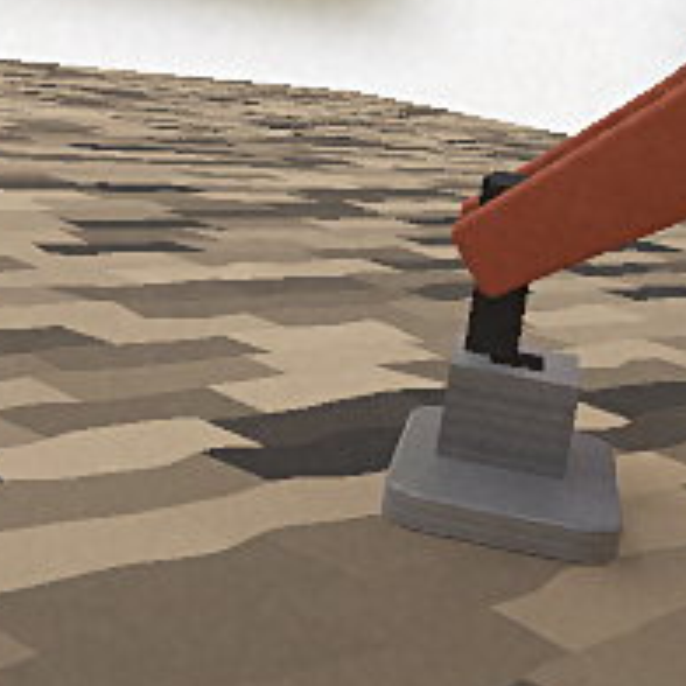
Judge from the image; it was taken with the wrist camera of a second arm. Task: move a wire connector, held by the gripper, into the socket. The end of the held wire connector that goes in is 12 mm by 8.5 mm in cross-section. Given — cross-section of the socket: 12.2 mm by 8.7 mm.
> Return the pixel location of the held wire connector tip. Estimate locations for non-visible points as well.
(491, 346)

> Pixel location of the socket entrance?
(517, 359)

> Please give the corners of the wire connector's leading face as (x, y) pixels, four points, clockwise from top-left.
(468, 332), (519, 341), (516, 361), (463, 351)

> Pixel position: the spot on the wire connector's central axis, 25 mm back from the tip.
(516, 198)

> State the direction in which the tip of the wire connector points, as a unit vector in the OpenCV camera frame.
[-0.13, 0.97, 0.20]

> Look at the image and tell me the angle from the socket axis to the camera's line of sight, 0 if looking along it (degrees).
77.7°

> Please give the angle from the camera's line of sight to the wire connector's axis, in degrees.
74.1°

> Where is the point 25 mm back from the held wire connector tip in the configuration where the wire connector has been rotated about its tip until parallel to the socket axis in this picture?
(517, 196)

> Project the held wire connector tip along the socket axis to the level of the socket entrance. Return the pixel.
(490, 354)

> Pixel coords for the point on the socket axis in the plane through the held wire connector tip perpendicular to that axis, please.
(518, 351)

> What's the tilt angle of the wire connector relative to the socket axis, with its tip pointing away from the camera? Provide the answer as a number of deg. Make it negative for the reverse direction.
+4.0

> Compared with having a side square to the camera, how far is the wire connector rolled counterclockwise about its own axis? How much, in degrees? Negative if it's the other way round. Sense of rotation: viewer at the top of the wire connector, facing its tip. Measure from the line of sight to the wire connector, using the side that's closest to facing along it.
-0.5

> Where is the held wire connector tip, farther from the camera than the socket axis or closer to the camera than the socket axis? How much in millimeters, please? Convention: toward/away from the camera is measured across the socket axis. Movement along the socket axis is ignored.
Hard to tell from this view: somewhere between 5.0 mm closer and 7.0 mm farther. A closer look or another angle would help.

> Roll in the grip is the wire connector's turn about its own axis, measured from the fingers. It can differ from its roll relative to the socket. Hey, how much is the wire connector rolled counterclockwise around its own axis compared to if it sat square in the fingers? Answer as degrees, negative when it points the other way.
0.0

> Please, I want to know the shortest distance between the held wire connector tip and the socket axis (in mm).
4.4 mm
